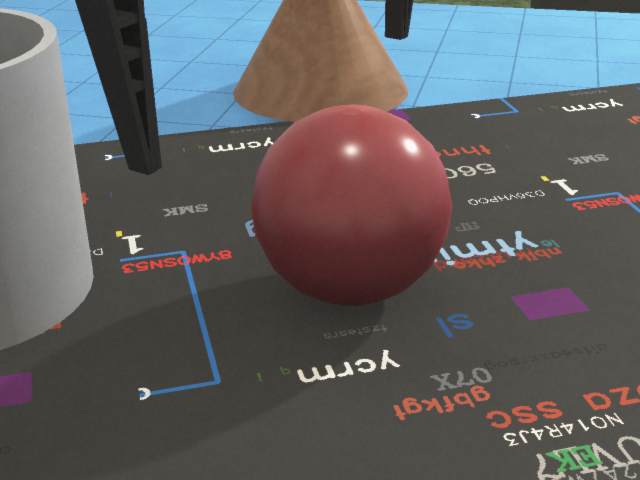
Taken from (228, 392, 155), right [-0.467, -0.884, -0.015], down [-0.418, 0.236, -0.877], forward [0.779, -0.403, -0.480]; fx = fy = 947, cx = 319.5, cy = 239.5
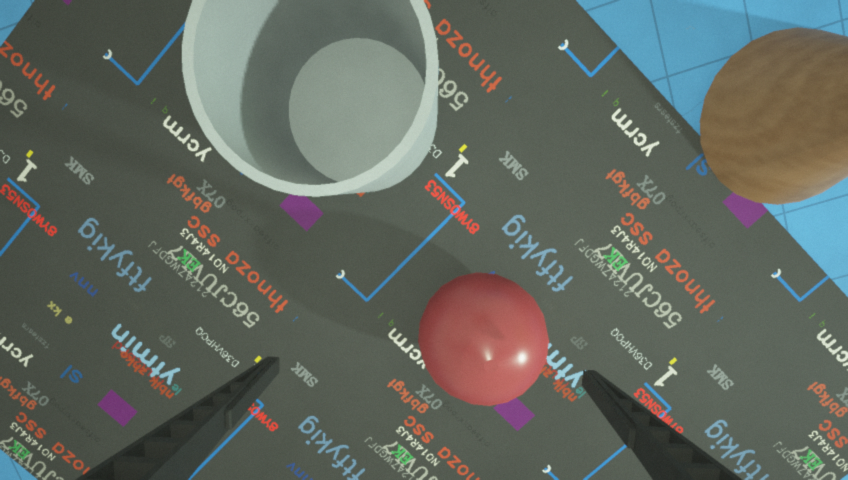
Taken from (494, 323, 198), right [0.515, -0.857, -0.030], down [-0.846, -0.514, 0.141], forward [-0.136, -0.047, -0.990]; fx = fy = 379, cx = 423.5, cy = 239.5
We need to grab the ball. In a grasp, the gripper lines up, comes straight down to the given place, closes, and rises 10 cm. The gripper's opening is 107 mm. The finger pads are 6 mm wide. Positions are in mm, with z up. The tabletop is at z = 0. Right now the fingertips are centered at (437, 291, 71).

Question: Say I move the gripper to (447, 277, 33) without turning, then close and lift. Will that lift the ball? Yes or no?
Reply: Yes

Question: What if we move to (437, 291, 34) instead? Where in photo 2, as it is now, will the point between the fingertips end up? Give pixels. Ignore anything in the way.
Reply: (430, 331)

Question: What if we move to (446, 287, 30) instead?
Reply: (448, 317)

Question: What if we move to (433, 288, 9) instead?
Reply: (432, 322)

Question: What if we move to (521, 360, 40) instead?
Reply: (390, 77)
